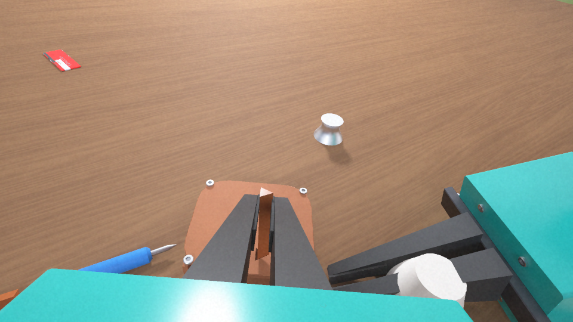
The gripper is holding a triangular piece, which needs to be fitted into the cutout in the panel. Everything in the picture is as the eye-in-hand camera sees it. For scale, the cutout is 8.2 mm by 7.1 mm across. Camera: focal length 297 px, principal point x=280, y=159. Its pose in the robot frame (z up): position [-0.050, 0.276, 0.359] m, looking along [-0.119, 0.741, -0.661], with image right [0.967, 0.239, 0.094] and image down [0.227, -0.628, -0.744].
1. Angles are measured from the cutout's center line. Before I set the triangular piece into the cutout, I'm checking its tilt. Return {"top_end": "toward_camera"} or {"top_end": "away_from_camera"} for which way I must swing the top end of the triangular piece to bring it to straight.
{"top_end": "toward_camera"}
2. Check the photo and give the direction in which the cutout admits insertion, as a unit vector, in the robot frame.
[0.00, 0.00, -1.00]
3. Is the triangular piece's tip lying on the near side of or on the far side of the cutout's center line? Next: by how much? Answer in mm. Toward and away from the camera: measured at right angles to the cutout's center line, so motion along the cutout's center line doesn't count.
1.2 mm to the near side
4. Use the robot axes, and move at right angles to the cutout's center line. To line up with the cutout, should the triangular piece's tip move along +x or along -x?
-x
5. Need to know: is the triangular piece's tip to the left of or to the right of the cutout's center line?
Right
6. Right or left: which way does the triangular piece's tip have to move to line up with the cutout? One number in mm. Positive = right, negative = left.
-1.2
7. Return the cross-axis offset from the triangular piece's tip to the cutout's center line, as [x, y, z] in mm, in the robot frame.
[-1.4, 0.9, 0.0]
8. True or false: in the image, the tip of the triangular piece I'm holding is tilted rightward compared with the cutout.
True
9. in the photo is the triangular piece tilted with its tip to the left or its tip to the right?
right
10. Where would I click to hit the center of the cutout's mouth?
x=259, y=254
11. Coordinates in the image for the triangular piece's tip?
x=261, y=254
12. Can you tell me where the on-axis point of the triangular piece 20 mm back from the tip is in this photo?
x=262, y=228
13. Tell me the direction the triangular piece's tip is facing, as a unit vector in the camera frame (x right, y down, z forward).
[-0.07, 0.85, 0.53]
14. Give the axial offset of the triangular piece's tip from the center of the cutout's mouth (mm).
2.6
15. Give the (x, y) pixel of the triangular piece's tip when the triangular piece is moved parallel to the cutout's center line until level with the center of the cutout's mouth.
x=261, y=256
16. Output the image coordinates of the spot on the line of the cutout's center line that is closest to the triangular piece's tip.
x=259, y=252
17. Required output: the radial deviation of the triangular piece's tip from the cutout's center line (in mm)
1.6
